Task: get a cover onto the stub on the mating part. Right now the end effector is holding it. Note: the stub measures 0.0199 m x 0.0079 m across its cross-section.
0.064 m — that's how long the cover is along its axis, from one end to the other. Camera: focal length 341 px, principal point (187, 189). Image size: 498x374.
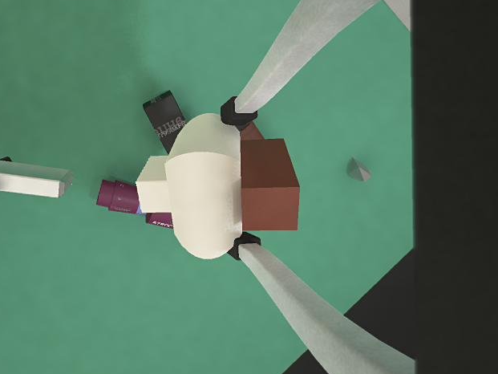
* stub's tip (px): (68, 183)
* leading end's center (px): (146, 183)
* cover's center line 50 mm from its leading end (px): (256, 179)
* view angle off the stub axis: 79°
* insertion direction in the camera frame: [-0.98, -0.13, -0.15]
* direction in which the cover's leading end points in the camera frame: [-0.99, 0.03, 0.16]
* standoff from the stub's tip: 34.1 mm
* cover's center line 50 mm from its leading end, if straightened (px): (249, 197)
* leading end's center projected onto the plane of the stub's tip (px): (69, 172)
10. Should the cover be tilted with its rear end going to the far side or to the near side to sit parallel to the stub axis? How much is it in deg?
far side, 18°
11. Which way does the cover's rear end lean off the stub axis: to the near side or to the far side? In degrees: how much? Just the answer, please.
near side, 18°
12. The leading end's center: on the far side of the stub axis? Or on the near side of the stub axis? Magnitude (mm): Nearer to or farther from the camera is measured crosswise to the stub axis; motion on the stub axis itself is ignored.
Unclear from this view: somewhere between 3.0 mm to the near side and 7.0 mm to the far side. I'd look again from closer, or from another side.
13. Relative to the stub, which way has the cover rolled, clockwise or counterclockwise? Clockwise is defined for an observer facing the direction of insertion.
counterclockwise
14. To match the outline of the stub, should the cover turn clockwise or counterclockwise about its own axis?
clockwise
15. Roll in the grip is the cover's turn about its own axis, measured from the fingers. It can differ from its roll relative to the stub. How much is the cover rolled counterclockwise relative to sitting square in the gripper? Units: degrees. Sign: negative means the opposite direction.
27
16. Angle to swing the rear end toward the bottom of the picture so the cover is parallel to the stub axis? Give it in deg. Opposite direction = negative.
9
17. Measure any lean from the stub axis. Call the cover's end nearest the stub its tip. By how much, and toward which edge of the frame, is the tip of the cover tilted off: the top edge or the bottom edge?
9° toward the bottom edge
